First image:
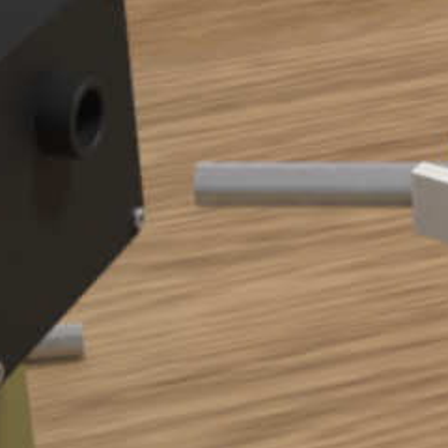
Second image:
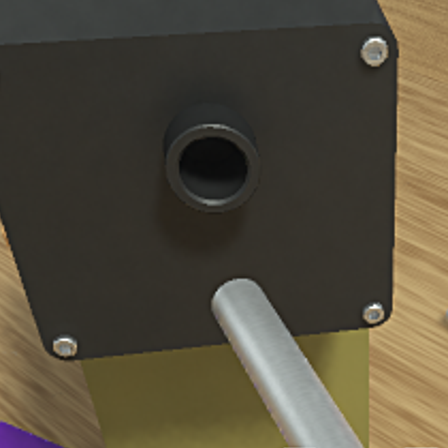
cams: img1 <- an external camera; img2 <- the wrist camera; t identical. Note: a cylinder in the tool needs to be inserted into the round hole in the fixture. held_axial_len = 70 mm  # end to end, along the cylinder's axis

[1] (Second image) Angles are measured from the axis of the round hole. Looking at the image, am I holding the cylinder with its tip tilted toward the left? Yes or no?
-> Yes
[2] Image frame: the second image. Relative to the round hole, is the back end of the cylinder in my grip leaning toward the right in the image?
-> Yes
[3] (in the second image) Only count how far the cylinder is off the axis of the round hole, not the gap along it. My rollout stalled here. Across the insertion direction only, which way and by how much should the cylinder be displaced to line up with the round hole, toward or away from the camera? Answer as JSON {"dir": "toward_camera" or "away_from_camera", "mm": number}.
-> {"dir": "toward_camera", "mm": 14.9}
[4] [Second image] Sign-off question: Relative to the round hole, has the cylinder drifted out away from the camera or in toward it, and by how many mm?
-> Out away from the camera, 14.9 mm
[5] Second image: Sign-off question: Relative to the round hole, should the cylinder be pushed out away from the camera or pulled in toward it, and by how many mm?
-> In toward the camera, 14.9 mm
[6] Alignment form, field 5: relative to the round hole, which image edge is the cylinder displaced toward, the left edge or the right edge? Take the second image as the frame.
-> Right edge
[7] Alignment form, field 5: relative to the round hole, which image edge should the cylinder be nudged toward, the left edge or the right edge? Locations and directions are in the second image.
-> Left edge
